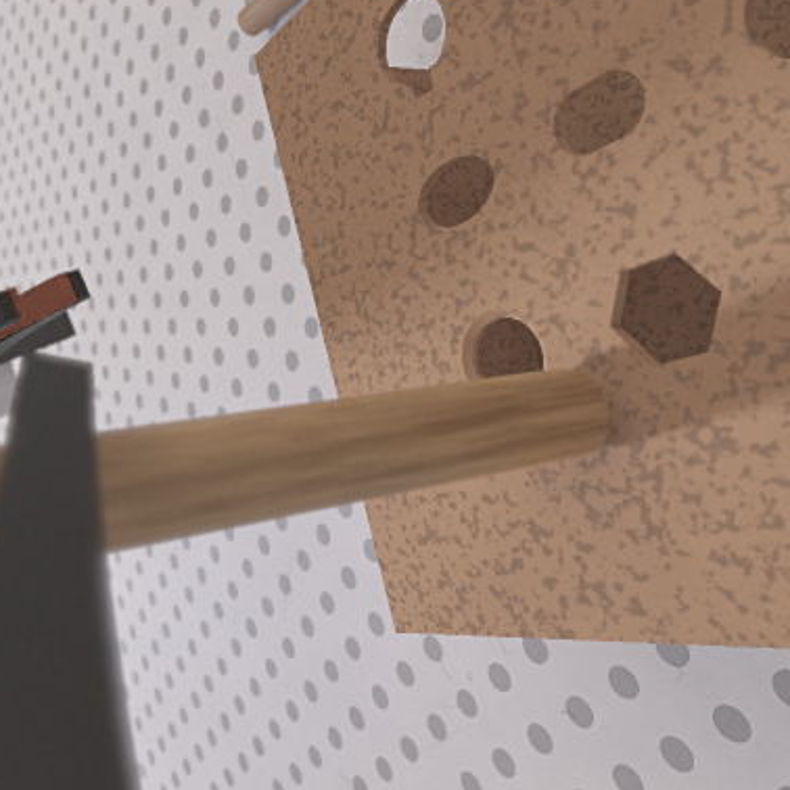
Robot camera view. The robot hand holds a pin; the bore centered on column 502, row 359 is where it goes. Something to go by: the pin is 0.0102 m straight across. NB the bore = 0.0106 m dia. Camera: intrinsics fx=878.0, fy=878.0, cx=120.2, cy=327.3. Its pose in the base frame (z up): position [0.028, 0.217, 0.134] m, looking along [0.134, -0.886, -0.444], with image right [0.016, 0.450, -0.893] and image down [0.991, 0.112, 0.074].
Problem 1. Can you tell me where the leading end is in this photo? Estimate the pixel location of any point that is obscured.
(570, 411)
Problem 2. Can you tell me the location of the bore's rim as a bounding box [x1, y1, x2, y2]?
[468, 318, 538, 401]
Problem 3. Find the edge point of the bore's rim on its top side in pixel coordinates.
(493, 318)
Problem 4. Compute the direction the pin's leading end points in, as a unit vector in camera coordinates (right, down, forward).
[0.89, -0.07, 0.45]
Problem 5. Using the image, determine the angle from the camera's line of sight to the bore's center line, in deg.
40
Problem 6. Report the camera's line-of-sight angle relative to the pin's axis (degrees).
37
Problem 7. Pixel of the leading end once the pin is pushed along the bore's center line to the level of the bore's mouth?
(579, 410)
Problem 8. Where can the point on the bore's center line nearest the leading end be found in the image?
(494, 360)
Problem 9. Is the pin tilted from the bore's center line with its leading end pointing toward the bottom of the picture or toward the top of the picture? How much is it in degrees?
0°
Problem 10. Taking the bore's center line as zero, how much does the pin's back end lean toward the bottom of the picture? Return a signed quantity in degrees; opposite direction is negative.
0
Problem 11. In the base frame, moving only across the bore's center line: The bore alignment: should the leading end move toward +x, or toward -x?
-x
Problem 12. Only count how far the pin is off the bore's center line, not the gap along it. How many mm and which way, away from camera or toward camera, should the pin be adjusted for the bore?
9.1 mm away from the camera.
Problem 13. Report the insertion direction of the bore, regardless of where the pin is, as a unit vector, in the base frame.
[0.00, 0.00, -1.00]
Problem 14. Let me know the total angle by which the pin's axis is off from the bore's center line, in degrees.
0
